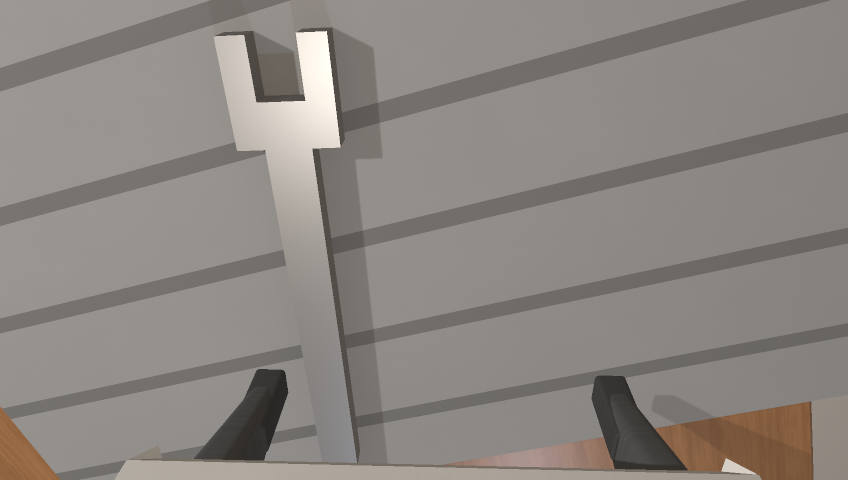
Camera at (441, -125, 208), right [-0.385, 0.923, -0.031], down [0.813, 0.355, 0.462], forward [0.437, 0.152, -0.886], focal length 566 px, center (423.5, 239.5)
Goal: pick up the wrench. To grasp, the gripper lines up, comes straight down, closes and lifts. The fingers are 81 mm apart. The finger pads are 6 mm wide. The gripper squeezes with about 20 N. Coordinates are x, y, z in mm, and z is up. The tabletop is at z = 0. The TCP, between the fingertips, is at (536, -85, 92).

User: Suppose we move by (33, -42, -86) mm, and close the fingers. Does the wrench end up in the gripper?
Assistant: Yes.

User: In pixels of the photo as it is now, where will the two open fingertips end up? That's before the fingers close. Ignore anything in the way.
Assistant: (218, 263) and (412, 265)
